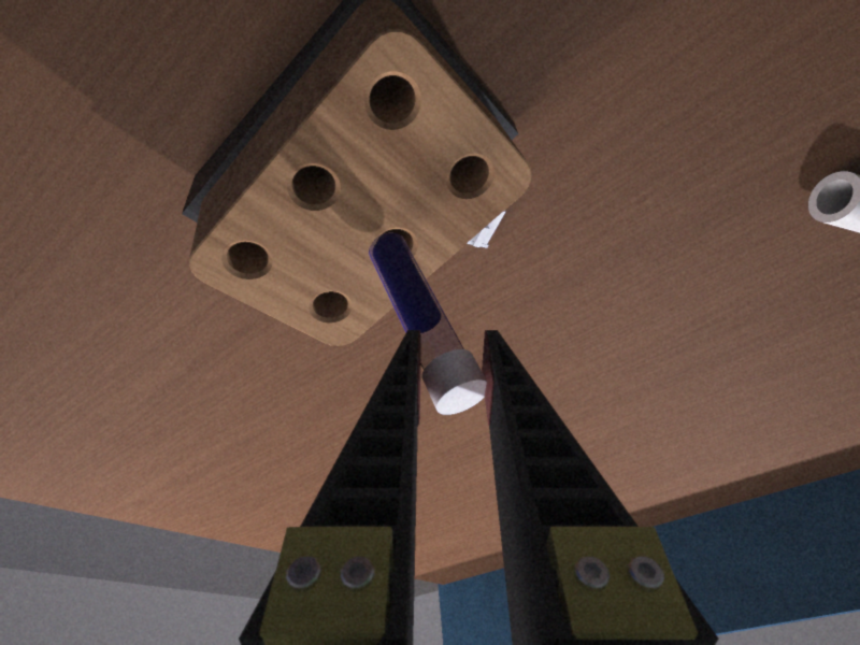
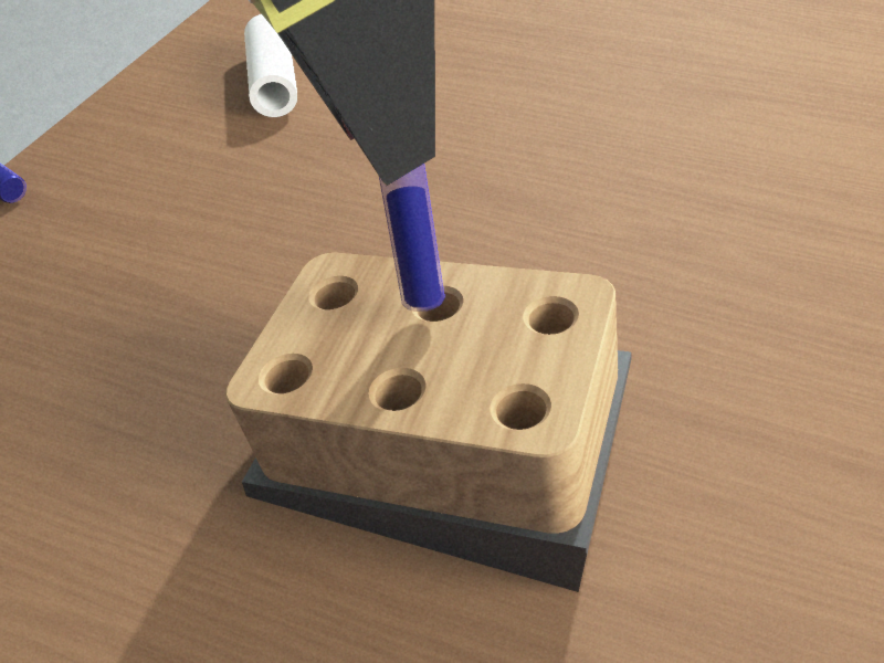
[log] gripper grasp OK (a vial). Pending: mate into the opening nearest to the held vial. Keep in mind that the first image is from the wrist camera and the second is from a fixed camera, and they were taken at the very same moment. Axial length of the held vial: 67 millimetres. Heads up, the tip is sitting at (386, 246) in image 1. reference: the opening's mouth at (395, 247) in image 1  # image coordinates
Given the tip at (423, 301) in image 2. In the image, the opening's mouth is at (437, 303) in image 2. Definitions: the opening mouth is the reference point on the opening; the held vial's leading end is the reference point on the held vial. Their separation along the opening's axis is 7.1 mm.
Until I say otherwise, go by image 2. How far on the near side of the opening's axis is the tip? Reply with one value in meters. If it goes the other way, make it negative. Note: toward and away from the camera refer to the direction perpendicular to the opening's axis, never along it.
0.0059
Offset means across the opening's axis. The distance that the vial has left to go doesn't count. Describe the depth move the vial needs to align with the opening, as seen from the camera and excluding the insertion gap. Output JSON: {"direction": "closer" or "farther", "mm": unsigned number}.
{"direction": "farther", "mm": 5.9}
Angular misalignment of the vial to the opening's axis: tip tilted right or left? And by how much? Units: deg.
Left, 3°
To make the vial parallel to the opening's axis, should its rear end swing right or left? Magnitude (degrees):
Left, 3°
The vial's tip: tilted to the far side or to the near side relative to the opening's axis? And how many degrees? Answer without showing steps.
Near side, 13°
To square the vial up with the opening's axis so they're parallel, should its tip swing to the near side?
No
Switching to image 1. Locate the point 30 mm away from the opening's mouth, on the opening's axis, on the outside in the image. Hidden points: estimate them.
(409, 298)
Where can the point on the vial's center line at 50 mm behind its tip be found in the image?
(440, 352)
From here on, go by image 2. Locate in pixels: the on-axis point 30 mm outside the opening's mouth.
(421, 231)
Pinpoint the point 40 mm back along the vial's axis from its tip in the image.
(404, 184)
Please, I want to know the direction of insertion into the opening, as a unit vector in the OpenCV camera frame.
[0.16, 0.72, 0.68]
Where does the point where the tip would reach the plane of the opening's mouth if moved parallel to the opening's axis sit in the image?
(427, 317)
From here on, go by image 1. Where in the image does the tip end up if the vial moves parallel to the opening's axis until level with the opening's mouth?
(383, 235)
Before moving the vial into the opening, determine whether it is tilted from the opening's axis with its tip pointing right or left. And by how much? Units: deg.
Left, 10°
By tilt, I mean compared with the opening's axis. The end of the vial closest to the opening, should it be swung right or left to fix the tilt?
It should be swung right.
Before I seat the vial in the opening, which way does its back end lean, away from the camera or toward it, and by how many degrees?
Away from the camera, by 9 degrees.
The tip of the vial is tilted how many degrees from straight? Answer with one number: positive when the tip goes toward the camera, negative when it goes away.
+9°
